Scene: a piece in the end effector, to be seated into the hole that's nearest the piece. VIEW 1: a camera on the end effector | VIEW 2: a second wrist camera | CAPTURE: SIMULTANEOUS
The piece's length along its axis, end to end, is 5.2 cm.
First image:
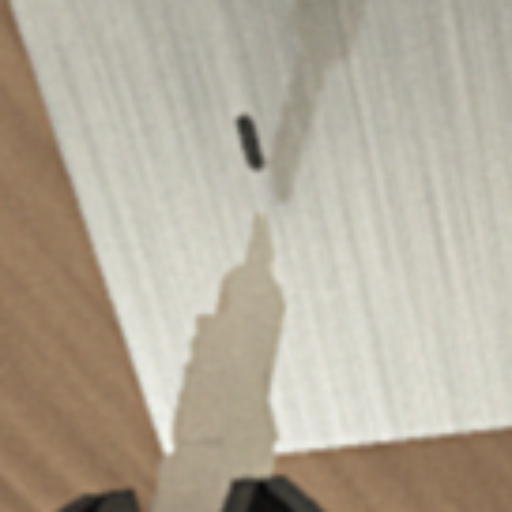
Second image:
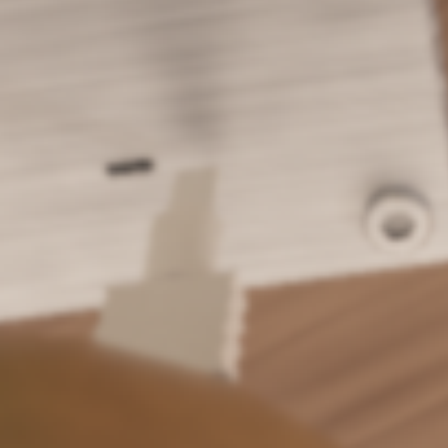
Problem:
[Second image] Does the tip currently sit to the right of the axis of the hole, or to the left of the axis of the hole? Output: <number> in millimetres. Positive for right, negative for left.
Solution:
5.9

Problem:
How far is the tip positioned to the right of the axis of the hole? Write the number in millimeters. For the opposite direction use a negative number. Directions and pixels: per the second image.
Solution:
5.9

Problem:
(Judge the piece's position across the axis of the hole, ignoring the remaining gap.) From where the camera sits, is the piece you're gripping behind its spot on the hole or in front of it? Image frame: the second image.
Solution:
In front

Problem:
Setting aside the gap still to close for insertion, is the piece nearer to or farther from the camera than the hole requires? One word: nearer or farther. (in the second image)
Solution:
nearer
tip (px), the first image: (265, 234)
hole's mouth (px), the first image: (250, 143)
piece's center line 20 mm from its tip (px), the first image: (237, 386)
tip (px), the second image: (197, 172)
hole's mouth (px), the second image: (129, 167)
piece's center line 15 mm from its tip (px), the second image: (180, 267)
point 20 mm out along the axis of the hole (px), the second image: (99, 295)
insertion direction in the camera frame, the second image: [-0.02, -0.68, 0.73]
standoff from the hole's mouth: 2.3 mm
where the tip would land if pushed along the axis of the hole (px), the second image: (200, 159)
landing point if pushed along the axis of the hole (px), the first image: (267, 219)
